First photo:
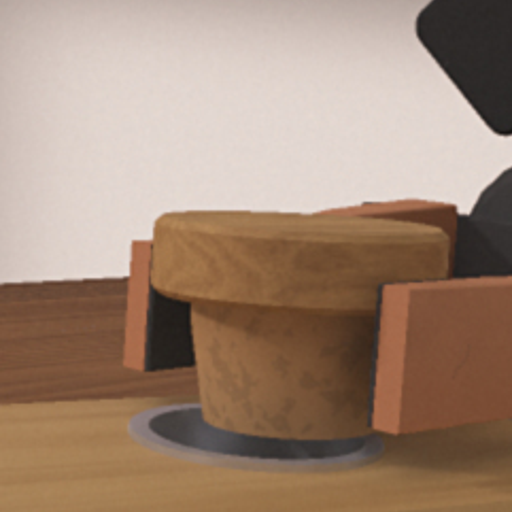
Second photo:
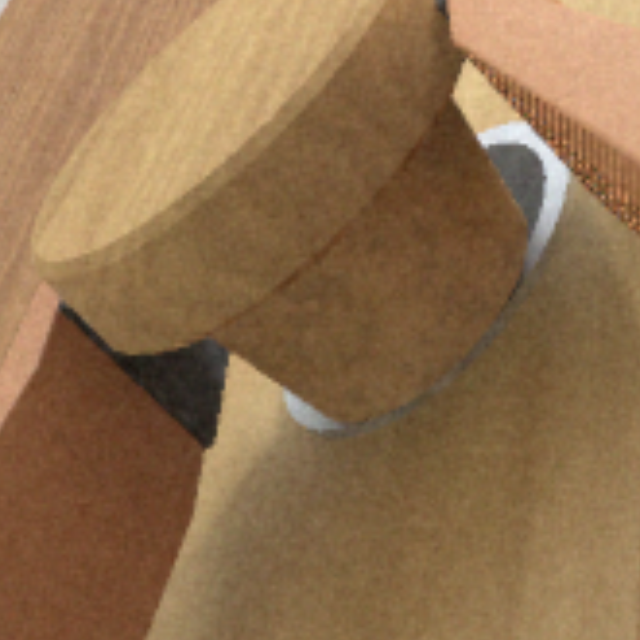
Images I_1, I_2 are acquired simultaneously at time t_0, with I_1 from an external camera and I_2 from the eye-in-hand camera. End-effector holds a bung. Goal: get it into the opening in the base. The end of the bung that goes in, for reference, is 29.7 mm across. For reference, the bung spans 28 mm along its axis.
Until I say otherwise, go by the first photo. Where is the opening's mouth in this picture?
(256, 431)
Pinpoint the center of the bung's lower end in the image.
(290, 421)
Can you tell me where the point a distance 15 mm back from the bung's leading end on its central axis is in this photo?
(296, 316)
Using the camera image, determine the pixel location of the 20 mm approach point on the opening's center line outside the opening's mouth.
(269, 289)
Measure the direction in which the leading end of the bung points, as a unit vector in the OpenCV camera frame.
[-0.05, 1.00, 0.07]
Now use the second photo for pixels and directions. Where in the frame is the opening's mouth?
(422, 266)
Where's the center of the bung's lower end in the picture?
(417, 304)
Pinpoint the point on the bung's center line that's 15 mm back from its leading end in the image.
(310, 188)
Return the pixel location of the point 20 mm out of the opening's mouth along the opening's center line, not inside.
(277, 122)
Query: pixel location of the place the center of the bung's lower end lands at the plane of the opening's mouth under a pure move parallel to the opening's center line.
(423, 309)
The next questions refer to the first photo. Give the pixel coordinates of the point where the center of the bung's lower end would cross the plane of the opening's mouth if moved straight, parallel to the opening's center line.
(290, 426)
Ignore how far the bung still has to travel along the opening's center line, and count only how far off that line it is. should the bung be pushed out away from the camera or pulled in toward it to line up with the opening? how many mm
pulled in toward the camera, 5.2 mm
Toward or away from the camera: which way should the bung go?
Toward the camera
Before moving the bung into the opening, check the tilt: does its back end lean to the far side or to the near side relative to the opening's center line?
Far side
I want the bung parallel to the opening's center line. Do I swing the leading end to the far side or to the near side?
Far side
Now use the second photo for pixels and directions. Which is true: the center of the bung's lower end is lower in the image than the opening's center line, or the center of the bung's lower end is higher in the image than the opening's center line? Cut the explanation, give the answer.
Lower
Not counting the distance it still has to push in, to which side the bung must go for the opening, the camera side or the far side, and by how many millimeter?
To the far side, 6.4 mm.
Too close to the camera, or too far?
Too close.
